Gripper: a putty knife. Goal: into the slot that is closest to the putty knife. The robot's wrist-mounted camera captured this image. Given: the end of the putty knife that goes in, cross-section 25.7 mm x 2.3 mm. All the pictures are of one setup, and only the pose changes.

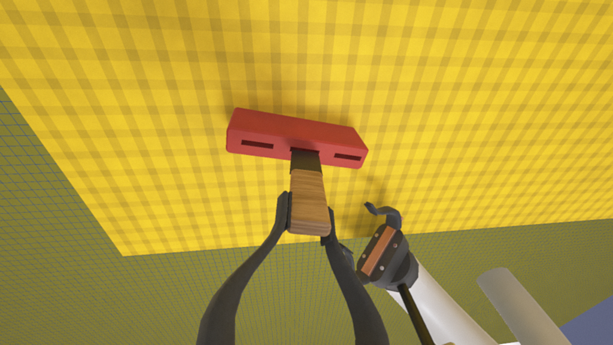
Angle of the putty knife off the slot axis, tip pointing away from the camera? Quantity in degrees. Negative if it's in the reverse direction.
9.5
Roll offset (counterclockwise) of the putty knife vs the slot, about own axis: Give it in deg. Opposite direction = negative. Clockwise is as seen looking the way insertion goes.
4.6
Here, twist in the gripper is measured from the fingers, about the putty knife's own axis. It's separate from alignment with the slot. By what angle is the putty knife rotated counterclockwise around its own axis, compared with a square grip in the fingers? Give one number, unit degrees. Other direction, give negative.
23.9

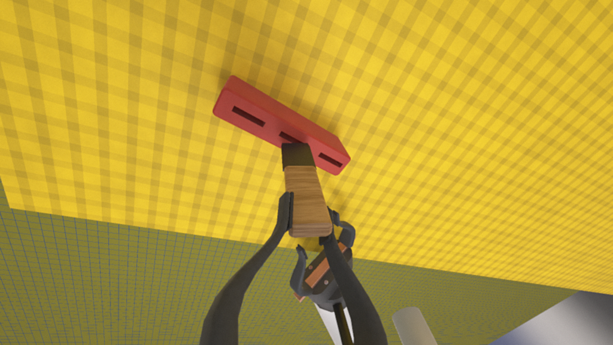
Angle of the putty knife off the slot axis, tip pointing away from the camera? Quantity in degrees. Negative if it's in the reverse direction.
1.2
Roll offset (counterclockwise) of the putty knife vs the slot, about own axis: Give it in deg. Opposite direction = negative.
30.0
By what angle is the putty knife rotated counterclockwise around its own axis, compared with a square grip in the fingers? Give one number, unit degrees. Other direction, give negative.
28.7

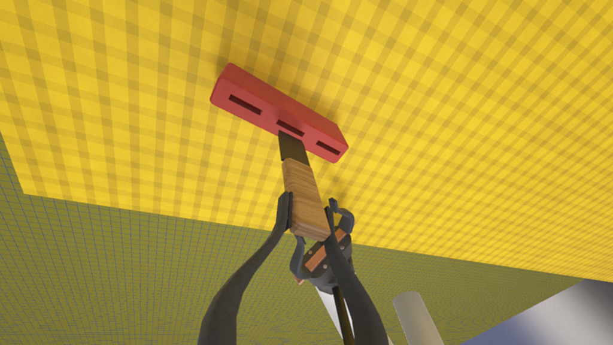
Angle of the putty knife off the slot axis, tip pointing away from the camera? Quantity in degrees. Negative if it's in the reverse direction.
-1.3
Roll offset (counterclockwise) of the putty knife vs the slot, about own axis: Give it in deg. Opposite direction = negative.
0.0
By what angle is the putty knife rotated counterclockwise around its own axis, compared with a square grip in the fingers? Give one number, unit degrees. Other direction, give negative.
0.0

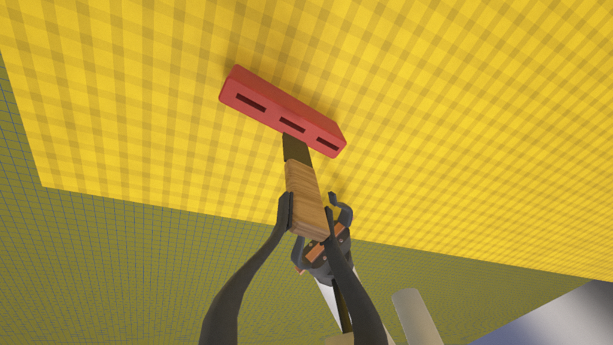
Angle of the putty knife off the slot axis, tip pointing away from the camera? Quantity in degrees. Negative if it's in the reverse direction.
0.0
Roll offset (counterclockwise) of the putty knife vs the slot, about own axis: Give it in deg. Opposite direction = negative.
0.0
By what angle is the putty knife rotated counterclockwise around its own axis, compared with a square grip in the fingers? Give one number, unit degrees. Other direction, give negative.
0.0

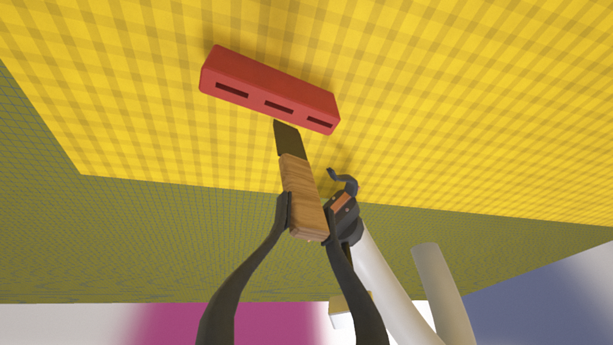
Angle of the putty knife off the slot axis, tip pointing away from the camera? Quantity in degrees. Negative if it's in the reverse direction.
2.9
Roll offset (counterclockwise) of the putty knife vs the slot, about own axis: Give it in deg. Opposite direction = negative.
-8.7
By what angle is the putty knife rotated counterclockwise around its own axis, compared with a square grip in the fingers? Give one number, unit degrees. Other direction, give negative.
0.3

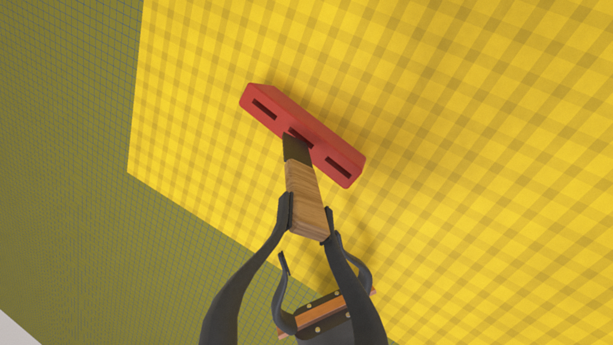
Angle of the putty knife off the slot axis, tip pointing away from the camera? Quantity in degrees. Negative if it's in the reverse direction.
15.7
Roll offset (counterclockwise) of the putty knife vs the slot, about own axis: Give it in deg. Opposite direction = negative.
0.0
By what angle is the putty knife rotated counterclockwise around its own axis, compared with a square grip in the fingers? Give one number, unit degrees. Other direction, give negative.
0.0

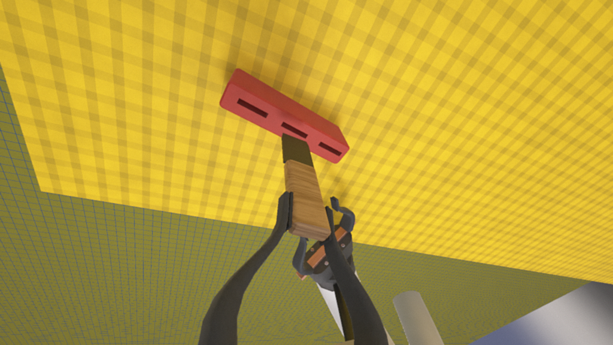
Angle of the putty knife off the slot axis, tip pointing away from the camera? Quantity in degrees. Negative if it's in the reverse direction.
0.0
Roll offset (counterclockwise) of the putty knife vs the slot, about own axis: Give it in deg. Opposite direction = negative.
6.3
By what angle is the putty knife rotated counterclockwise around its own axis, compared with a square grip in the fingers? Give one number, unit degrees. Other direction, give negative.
6.3

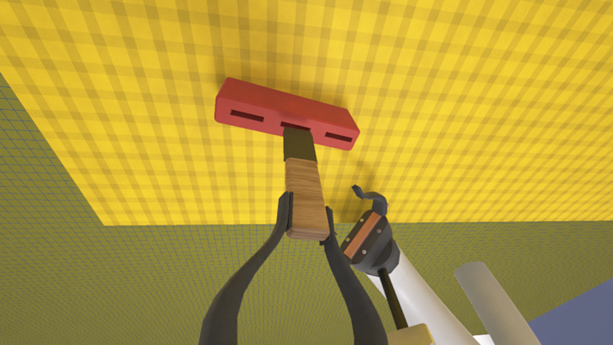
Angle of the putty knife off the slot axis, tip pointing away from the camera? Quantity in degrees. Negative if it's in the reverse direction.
-3.1
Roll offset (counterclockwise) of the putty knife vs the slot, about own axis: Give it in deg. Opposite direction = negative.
3.4
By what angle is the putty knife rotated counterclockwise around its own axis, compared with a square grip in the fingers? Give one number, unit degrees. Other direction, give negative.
19.0
